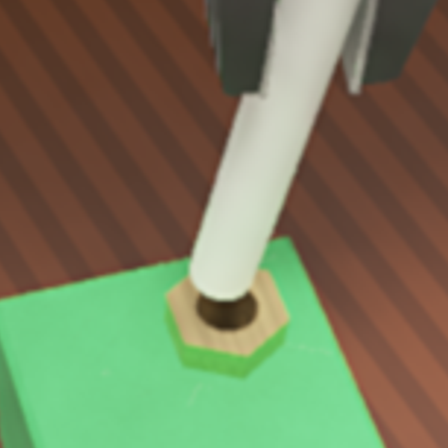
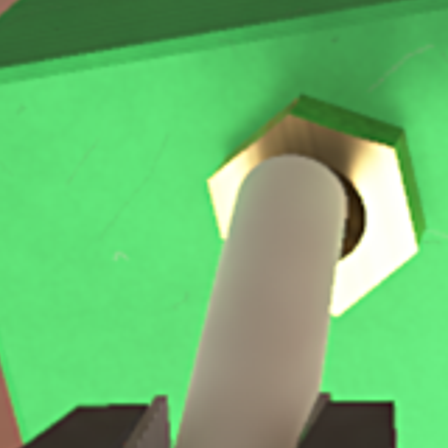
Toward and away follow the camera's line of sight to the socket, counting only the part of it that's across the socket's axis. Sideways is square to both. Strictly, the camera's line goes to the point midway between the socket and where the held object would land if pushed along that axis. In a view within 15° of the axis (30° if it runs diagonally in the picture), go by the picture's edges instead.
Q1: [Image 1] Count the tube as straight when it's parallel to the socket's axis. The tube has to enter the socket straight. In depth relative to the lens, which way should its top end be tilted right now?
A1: Away from the lens

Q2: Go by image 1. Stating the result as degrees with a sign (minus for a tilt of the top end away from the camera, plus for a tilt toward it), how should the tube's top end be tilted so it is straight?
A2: -4°

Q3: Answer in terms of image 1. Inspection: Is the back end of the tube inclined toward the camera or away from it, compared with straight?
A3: The back end is inclined 4° toward the camera.

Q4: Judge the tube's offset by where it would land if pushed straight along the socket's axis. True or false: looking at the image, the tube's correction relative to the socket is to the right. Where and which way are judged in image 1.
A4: True

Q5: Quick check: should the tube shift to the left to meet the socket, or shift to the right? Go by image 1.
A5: It should shift to the right.

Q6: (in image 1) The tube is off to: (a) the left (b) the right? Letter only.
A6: a

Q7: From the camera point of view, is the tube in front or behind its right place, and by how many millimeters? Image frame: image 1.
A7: Behind, 2.2 mm

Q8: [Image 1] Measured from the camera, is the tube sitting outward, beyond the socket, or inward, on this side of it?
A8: Outward

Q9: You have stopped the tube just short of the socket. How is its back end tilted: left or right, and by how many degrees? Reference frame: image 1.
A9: Right, 8°

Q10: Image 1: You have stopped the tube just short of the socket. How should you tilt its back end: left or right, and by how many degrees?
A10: Left, 8°
